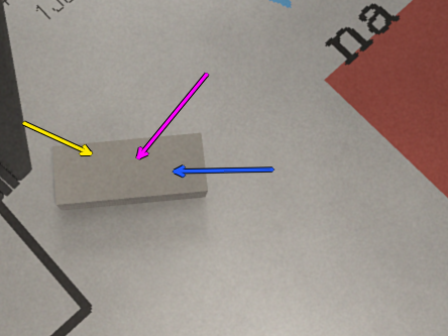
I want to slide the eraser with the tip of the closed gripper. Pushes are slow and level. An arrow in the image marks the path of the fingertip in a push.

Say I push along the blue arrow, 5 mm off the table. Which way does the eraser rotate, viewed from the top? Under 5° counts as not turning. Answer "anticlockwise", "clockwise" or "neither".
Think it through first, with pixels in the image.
The push goes from (272, 169) to (175, 171).
In the image, it goes mostly left.
The center of mass is at (130, 172).
The push's line passes through the center of mass.
Pushing left, through the center of mass, slides it with almost no turn.
Answer: neither
